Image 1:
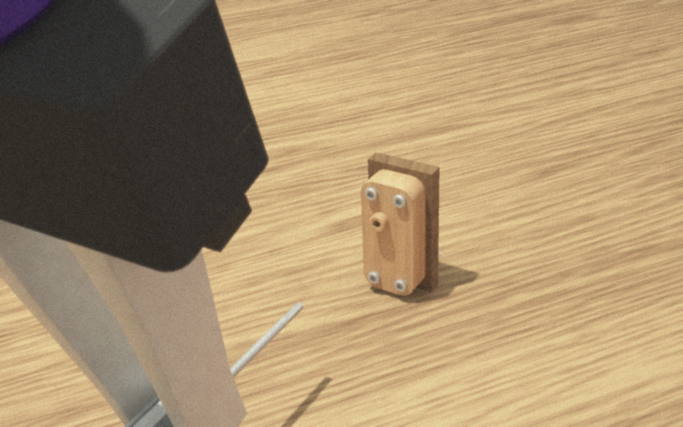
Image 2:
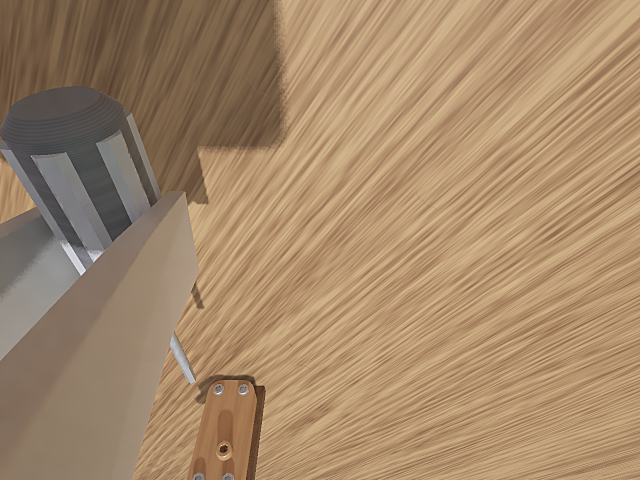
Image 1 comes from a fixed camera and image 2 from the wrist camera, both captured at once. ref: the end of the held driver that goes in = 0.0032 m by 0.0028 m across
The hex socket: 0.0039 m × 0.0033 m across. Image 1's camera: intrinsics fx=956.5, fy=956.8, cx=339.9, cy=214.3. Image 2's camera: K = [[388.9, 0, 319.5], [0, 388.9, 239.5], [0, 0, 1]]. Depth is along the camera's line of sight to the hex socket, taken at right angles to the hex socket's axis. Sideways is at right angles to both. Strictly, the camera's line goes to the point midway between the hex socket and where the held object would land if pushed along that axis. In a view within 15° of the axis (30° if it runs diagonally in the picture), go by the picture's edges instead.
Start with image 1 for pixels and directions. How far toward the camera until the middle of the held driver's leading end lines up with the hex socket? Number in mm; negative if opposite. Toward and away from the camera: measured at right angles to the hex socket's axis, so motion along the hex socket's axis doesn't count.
1
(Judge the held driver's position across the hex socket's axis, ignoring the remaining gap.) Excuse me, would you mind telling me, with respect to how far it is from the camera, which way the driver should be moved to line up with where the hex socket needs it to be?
Nearer the camera
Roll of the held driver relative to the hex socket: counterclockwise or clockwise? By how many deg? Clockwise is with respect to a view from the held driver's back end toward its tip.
Unclear from this view: probably between 21° clockwise and 9° counterclockwise. I'd look again from closer, or from another side.
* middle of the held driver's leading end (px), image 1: [300, 305]
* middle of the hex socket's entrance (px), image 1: [376, 224]
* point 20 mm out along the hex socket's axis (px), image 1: [351, 248]
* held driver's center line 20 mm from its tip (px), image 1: [269, 336]
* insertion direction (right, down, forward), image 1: [0.51, -0.46, 0.72]
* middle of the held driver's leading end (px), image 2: [192, 379]
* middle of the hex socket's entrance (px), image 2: [223, 448]
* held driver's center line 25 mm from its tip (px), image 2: [172, 340]
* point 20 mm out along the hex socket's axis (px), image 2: [214, 430]
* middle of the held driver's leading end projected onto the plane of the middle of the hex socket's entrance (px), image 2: [223, 443]
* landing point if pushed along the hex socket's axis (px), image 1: [377, 229]
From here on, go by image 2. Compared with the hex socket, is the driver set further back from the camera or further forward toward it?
Further back
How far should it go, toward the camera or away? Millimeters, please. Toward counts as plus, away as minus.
+2 mm
